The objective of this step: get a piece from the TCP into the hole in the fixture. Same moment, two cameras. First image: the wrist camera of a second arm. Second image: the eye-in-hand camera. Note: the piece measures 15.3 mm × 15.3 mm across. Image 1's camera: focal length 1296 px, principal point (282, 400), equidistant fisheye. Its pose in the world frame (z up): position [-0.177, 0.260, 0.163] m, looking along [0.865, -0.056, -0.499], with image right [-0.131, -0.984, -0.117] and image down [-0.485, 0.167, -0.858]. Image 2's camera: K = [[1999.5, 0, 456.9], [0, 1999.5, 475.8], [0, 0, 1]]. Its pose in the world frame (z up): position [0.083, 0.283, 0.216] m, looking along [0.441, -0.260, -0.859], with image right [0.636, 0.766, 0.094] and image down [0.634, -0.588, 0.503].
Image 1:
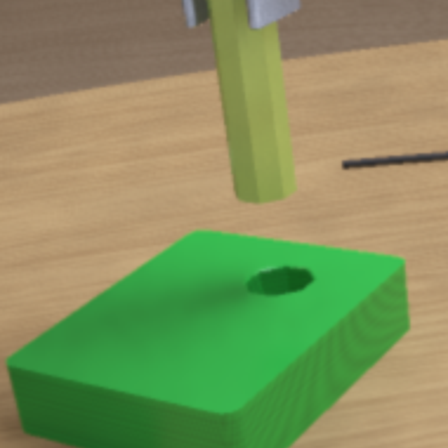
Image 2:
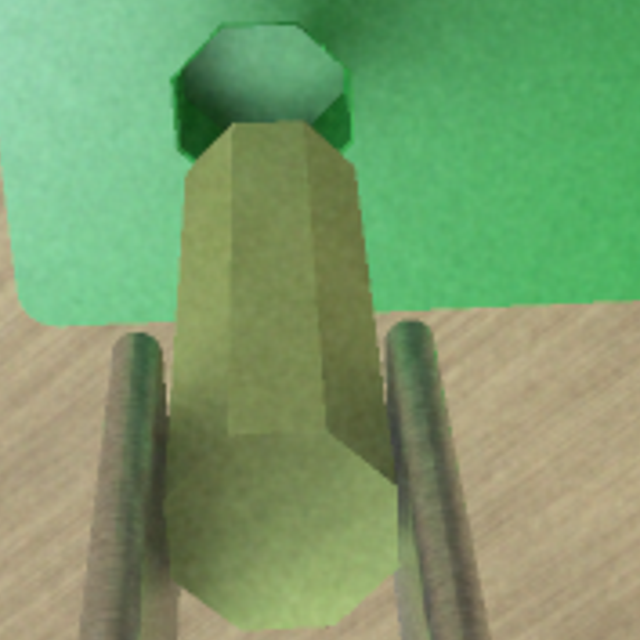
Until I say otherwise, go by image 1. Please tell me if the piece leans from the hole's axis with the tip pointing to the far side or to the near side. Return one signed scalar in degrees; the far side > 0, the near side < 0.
0
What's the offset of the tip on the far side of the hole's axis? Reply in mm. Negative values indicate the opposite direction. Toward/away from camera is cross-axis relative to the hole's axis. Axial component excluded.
0
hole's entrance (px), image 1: (279, 279)
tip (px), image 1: (265, 191)
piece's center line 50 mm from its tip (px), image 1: (240, 4)
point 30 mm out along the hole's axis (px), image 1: (266, 175)
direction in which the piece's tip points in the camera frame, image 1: [0.12, 0.86, 0.50]
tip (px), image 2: (272, 202)
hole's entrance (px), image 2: (263, 111)
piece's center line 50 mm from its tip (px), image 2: (281, 474)
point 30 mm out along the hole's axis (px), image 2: (267, 226)
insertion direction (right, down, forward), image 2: [-0.09, -0.50, 0.86]
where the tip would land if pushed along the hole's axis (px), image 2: (268, 106)
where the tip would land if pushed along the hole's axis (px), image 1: (277, 280)
